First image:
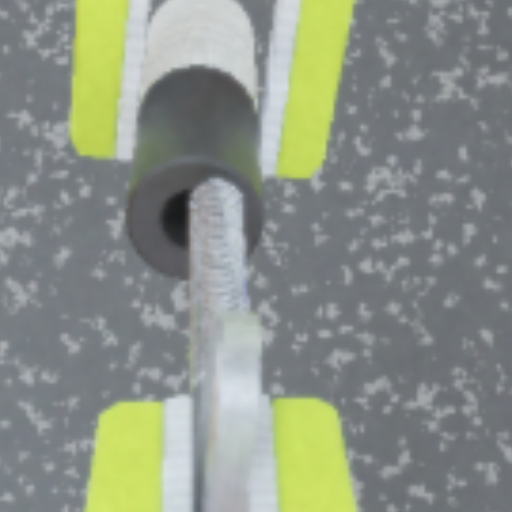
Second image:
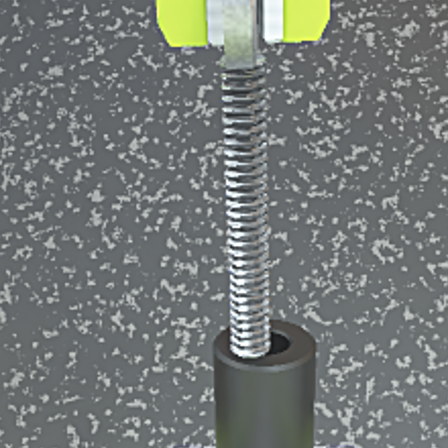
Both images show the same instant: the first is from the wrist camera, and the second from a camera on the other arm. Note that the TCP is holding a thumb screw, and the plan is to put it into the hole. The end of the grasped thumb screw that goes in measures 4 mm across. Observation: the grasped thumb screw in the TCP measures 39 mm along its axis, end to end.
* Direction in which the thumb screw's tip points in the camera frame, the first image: [0.01, -0.42, 0.91]
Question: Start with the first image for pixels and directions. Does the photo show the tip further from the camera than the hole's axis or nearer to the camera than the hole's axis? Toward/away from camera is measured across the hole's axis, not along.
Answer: Nearer
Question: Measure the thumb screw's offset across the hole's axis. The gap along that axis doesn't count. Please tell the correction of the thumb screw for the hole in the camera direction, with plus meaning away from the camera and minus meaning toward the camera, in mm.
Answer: +1.8 mm
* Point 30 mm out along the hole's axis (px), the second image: (264, 32)
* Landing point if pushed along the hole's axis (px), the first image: (215, 200)
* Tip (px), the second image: (250, 349)
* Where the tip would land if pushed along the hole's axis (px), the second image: (250, 350)
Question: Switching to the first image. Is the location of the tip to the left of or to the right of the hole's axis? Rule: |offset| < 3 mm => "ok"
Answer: ok
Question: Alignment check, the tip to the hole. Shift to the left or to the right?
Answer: Left
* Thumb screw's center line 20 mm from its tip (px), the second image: (245, 152)
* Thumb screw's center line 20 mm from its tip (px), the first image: (219, 330)
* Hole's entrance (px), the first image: (194, 221)
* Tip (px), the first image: (215, 201)
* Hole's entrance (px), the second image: (264, 341)
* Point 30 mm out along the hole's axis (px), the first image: (187, 432)
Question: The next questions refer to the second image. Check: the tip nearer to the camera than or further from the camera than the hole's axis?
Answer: Nearer
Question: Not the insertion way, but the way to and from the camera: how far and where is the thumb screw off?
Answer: 1.9 mm too close to the camera
